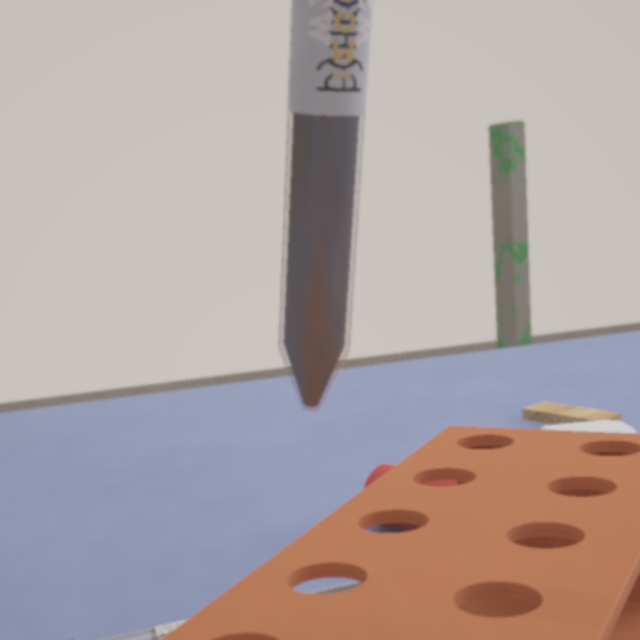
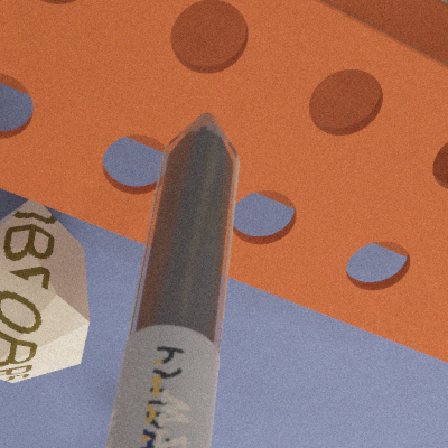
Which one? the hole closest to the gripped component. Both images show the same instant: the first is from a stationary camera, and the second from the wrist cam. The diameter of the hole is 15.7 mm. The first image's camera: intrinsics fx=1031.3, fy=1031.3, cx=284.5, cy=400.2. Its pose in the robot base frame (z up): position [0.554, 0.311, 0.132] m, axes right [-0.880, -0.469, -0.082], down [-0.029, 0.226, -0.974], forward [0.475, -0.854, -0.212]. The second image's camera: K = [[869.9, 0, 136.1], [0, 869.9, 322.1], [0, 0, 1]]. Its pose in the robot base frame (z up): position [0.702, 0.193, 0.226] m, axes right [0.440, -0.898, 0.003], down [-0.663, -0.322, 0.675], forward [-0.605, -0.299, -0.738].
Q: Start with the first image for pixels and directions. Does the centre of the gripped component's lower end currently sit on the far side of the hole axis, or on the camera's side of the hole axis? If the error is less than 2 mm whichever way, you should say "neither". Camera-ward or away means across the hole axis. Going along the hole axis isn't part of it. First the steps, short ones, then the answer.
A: The first image: tip at [310, 408], hole at [326, 577]
The second image: tip at [206, 120], hole at [209, 37]
Let g be the gap along the axis, d the offset away from the first image's camera, and s the offset to the right in the first image
s ≈ -0.5 mm
In the first image it looks 30.6 mm out along the axis: 0.93 g + 0.38 d = 30.6
In the second image it looks -2.6 mm across the axis (right is positive): 0.99 d - 0.17 s = -2.6
Solving: g = 34.0 mm, d = -2.7 mm
Final answer: camera's side
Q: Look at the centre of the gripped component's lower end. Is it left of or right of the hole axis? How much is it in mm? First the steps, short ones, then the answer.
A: Tip at [310, 408], hole at [326, 577]
Gap along the axis ≈ 34.2 mm
Pushed straight in, it lands at [324, 583]
Its miss has a component of 2.8 px left
Scale that way ≈ 5.24 px/mm
Offset = 2.8 / 5.24 = 0.5 mm
Final answer: 0.5 mm left
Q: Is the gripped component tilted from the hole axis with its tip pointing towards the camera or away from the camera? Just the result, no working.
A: away
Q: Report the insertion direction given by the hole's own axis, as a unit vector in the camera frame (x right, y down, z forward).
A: [0.08, 0.97, 0.21]
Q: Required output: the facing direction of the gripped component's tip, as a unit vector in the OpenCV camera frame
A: [-0.04, 0.93, 0.36]
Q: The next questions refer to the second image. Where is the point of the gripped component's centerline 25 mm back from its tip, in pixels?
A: [192, 218]
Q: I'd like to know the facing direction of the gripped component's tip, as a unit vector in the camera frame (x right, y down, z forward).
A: [0.14, -0.76, 0.64]
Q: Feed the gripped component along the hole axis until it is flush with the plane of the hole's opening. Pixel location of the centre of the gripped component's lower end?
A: [196, 35]
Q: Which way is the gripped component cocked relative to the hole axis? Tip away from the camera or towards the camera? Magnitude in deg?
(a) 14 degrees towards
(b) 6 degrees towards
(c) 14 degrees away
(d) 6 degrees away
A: b
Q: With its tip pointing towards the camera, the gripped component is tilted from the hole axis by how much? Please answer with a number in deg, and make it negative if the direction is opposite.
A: 6
